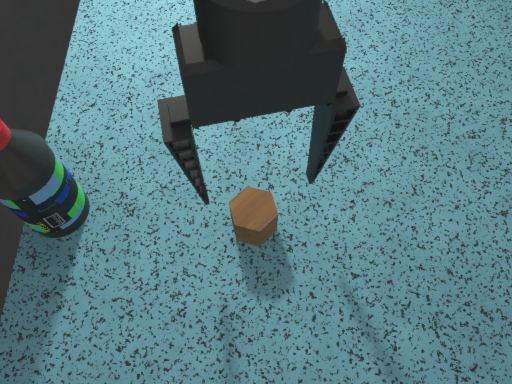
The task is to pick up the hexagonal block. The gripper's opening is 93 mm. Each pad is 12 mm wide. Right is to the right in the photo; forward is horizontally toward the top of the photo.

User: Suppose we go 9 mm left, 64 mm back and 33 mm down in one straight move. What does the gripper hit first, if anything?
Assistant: Nothing
